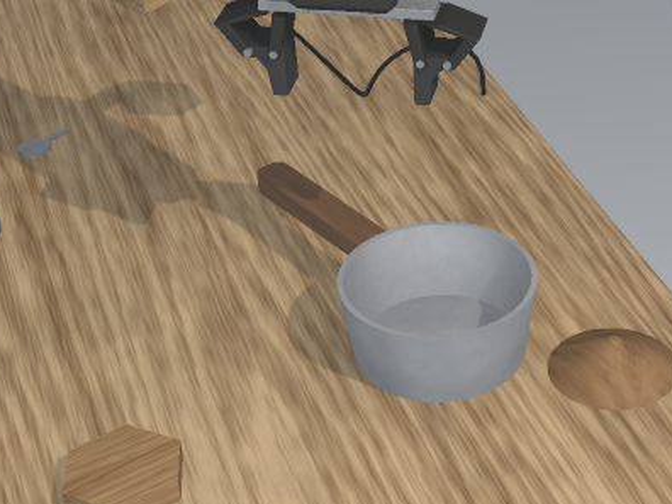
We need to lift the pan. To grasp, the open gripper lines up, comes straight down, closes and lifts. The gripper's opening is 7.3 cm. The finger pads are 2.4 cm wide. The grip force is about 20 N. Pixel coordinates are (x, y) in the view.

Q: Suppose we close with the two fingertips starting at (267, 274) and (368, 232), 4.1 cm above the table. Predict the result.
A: A finger hits the pan on the way in.
